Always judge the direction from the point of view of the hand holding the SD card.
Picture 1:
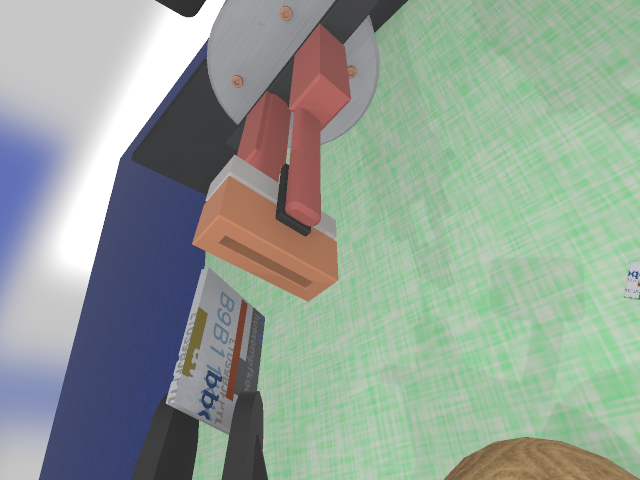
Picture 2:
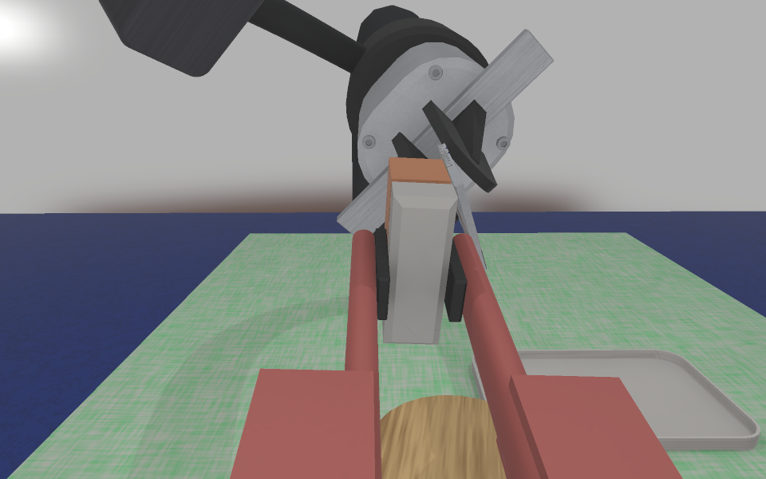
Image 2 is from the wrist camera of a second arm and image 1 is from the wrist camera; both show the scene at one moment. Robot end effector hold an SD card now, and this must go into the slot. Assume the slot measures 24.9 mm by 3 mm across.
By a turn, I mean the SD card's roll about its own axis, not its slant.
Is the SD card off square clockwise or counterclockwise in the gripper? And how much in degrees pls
27.8° counterclockwise

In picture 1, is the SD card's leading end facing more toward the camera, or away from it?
Away

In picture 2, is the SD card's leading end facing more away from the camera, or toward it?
Toward
